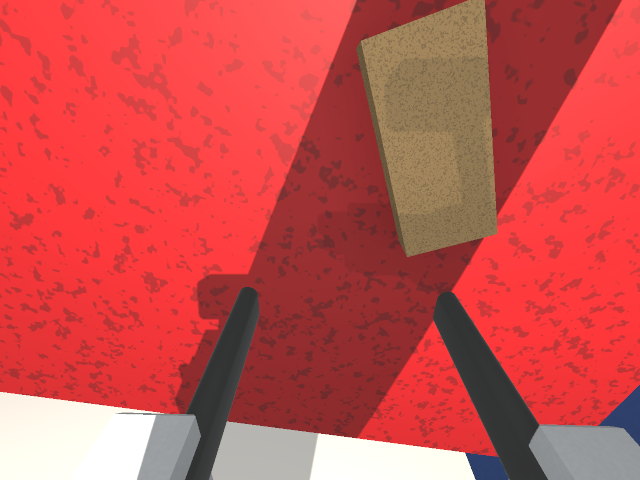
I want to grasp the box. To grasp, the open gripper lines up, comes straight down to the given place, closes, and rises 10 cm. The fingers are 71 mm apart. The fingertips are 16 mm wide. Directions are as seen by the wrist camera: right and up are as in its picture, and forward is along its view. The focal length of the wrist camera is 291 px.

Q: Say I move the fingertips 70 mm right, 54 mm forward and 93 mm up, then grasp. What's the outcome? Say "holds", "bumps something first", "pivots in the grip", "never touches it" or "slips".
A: bumps something first

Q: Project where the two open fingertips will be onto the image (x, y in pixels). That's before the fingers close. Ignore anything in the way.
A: [395, 127] and [515, 129]
